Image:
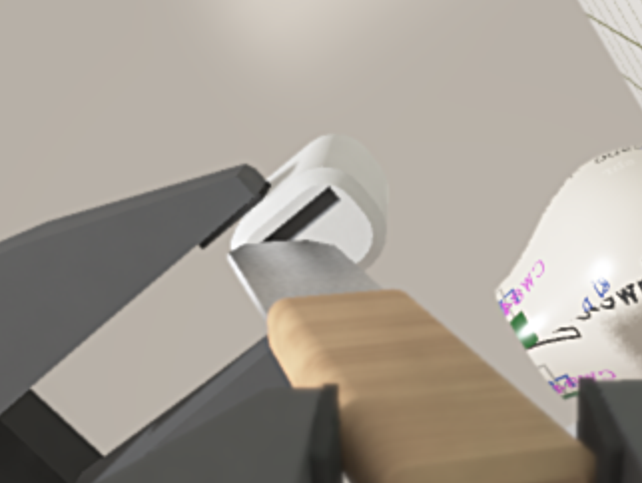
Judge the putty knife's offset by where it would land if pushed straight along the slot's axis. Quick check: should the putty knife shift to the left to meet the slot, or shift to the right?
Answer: It should shift to the right.

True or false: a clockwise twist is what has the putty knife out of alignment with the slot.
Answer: True

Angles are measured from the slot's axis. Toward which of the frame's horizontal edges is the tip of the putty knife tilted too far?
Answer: Toward the bottom edge

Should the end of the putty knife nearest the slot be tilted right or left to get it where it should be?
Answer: right

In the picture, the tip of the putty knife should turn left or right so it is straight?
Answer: right
